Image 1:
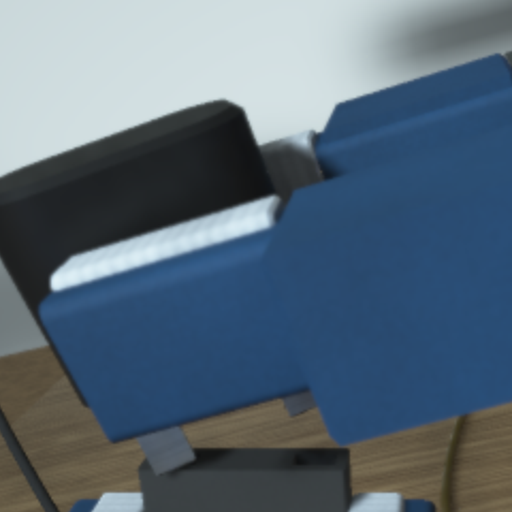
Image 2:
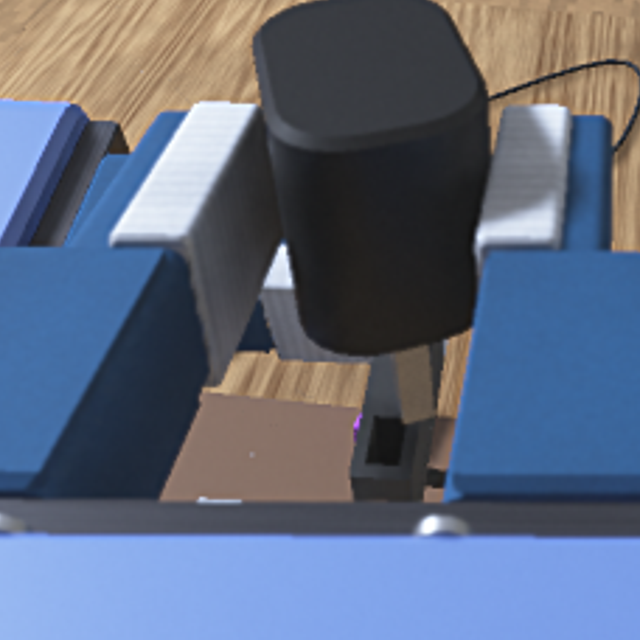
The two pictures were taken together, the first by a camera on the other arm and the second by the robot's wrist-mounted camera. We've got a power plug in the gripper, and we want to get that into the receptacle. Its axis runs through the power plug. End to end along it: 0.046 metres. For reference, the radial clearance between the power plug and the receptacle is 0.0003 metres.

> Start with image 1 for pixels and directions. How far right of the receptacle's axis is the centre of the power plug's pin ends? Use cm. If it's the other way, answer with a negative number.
-0.02
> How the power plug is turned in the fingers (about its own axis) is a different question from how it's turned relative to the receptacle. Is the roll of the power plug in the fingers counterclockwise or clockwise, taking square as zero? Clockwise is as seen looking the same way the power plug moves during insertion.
counterclockwise
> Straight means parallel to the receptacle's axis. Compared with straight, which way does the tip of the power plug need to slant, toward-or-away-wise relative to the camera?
Toward the camera
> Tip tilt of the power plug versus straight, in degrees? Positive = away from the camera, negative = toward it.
+2°
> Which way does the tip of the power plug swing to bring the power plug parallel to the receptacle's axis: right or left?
left
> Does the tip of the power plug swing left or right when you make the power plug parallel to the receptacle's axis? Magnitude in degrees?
left, 17°
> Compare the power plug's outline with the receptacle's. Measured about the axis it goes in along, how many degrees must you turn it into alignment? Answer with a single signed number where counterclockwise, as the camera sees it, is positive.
-21 degrees
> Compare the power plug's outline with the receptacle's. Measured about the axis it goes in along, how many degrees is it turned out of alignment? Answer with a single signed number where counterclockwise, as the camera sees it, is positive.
+21 degrees
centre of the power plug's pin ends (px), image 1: (242, 435)
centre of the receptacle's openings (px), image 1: (246, 459)
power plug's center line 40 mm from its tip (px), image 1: (127, 189)
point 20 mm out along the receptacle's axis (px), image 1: (233, 338)
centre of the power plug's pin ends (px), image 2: (398, 349)
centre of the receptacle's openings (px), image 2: (399, 366)
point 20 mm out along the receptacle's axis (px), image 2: (394, 286)
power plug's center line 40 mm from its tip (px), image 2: (370, 99)
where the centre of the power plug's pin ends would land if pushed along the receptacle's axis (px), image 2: (399, 365)
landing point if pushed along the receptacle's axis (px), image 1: (244, 459)
